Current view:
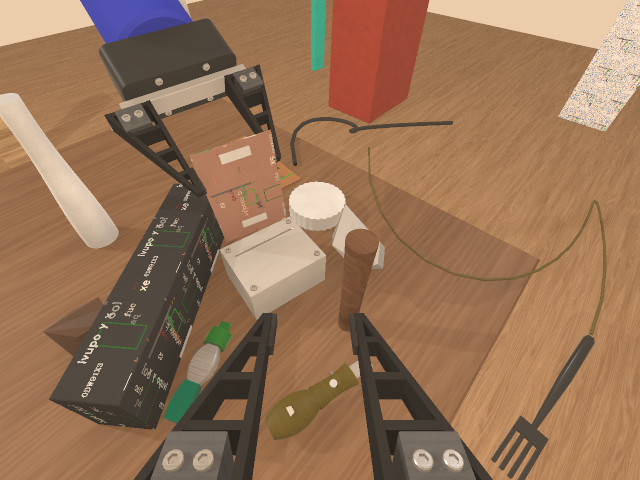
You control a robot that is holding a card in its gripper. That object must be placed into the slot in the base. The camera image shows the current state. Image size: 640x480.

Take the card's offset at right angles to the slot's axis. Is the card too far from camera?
Yes

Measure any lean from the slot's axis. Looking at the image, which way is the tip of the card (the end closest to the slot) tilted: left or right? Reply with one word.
right

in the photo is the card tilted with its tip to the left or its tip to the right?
right

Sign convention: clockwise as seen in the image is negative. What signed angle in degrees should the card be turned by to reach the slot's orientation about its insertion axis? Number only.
9.1

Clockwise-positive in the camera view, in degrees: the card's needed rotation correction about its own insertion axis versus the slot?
-9.1°

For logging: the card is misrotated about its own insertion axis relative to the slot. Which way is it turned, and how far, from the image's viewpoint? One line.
clockwise 9.1 degrees

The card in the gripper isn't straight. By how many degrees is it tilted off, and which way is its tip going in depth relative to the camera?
1.8°, tip away from the camera

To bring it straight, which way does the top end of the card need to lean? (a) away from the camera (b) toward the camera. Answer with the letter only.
a

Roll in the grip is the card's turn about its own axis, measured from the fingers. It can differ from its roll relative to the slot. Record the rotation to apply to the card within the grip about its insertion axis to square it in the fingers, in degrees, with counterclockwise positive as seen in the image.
+9.2°

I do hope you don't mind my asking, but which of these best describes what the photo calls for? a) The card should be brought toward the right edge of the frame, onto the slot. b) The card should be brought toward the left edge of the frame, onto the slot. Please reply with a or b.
a
